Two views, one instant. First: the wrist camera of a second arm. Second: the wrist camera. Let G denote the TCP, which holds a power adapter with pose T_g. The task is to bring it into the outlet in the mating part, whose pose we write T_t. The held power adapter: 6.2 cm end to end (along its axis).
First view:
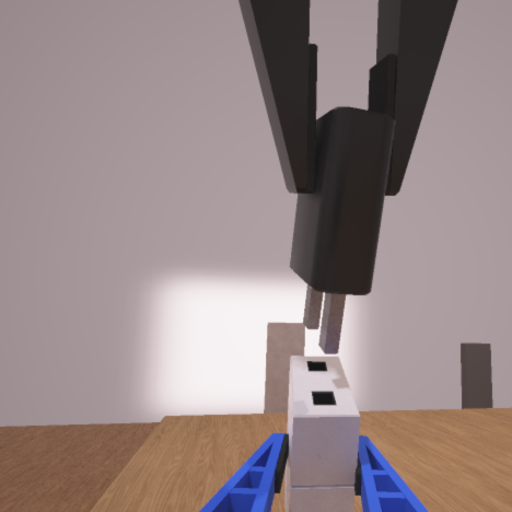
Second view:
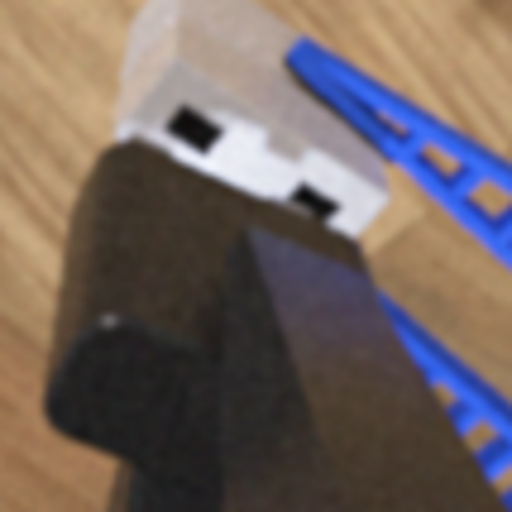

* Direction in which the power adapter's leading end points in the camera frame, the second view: [-0.05, -0.25, 0.97]
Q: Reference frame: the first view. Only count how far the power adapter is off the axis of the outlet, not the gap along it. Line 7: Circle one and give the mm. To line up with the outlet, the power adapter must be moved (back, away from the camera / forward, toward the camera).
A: Forward, toward the camera, 6.7 mm
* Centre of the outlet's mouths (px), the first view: (320, 380)
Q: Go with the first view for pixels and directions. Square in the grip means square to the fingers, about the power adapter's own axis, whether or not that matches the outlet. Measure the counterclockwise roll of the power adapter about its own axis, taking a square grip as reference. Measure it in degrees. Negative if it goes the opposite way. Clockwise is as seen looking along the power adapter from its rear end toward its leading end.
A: 0
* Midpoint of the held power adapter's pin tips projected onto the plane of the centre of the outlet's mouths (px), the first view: (316, 371)
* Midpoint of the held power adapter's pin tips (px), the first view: (318, 338)
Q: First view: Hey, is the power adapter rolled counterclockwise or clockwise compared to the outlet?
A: Counterclockwise
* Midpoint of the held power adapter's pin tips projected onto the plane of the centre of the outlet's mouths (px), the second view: (215, 147)
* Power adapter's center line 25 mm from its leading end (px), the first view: (329, 255)
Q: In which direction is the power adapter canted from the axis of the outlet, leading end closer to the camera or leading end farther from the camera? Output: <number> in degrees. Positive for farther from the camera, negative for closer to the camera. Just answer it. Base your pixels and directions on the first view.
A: -1
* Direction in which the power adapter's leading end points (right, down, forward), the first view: [-0.13, 0.98, 0.15]
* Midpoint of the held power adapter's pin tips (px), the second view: (215, 181)
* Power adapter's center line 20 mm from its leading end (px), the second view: (220, 246)
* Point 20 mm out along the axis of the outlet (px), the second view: (257, 237)
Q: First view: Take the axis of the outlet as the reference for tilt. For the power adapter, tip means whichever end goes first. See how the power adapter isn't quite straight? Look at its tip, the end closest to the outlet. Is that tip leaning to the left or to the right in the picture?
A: Left
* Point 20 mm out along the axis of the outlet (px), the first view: (323, 313)
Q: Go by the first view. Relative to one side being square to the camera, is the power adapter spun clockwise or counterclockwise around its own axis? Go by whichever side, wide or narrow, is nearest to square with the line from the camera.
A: Counterclockwise
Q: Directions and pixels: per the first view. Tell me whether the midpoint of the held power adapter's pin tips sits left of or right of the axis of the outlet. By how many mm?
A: 1.2 mm left
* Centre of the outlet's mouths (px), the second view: (253, 169)
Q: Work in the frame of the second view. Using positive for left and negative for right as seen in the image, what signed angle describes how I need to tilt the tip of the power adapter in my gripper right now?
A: -2°
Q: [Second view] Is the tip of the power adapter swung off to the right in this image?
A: No.
